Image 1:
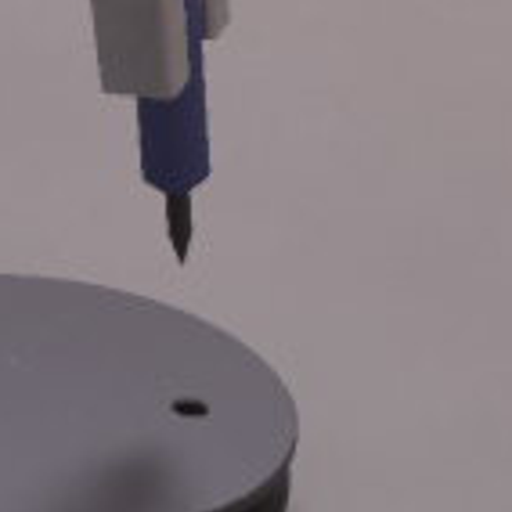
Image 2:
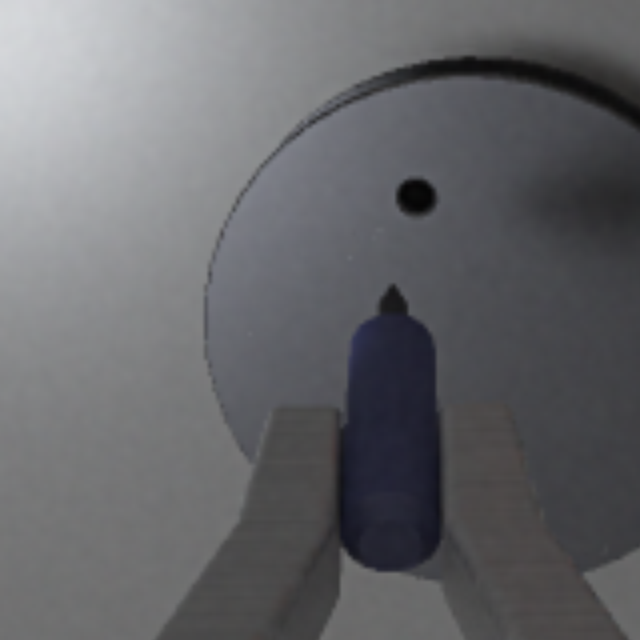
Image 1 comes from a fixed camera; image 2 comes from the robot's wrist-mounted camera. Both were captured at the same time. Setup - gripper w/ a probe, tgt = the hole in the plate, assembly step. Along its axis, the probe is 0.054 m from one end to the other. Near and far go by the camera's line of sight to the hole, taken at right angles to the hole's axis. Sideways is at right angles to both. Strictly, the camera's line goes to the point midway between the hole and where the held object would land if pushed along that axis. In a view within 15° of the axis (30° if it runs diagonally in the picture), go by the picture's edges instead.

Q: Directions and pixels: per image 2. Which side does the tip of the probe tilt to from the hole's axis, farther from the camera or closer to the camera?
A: closer
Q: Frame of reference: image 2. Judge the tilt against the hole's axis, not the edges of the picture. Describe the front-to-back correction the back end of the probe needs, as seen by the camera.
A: Leaning toward the camera
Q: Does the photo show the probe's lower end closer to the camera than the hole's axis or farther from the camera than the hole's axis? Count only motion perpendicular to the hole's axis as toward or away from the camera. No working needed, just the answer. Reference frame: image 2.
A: farther
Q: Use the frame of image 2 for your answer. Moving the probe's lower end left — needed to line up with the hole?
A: yes
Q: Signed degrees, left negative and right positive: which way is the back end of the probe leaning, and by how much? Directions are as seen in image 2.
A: +11°
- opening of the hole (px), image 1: [190, 407]
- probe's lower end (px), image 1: [182, 263]
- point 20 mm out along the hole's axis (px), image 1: [204, 295]
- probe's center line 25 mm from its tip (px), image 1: [172, 122]
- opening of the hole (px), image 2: [416, 197]
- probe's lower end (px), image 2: [392, 285]
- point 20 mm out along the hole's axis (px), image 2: [394, 244]
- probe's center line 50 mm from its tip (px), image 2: [390, 522]
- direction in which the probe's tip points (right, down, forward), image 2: [-0.01, -0.61, 0.80]
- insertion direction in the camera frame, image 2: [0.14, -0.50, 0.86]
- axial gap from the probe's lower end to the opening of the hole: 25 mm
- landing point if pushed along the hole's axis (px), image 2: [419, 224]
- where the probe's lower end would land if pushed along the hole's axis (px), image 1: [165, 402]
